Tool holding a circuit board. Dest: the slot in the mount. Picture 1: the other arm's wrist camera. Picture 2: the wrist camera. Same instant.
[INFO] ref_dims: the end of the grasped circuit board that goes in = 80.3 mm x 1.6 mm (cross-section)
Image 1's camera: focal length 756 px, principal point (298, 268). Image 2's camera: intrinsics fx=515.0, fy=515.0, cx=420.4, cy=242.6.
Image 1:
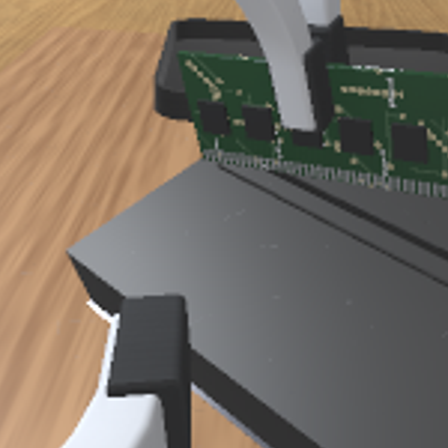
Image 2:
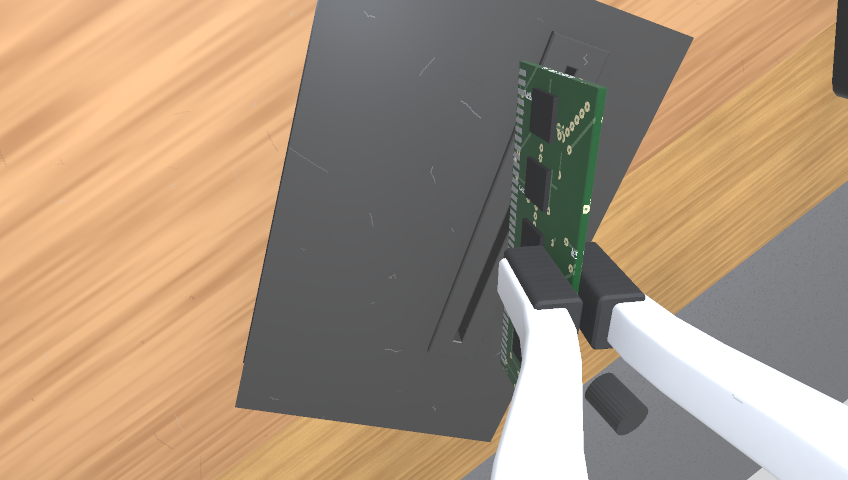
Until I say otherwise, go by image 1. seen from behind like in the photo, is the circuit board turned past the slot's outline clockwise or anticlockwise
anticlockwise
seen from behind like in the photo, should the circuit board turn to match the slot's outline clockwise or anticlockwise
clockwise
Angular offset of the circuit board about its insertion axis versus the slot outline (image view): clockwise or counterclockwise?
counterclockwise
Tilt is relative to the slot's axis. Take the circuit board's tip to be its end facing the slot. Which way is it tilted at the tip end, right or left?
left
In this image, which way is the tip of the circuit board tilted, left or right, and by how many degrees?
Left, 2 degrees
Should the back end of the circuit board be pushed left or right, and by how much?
Left, 2°
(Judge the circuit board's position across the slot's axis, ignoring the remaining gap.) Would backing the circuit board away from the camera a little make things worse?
No
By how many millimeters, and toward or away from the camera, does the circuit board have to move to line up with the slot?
0.7 mm away from the camera.
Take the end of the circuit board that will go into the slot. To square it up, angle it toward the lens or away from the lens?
Away from the lens
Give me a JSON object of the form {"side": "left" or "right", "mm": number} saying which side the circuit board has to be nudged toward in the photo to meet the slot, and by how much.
{"side": "right", "mm": 2.7}
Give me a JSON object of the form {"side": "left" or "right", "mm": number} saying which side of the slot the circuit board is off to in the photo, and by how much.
{"side": "left", "mm": 2.7}
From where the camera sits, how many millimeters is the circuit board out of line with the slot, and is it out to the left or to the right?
2.7 mm, to the left
